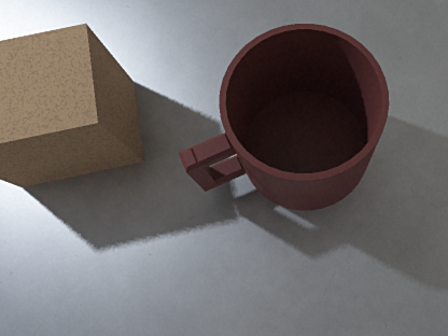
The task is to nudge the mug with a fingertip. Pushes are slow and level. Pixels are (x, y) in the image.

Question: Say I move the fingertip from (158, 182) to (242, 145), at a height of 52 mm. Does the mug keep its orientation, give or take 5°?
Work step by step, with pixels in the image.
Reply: In the image, it goes mostly right.
The center of mass is at (296, 134). Projected to the push's height, it's at (295, 122).
The push's line passes through the center of mass.
Pushing right, through the center of mass, slides it with almost no turn.
Answer: Yes.
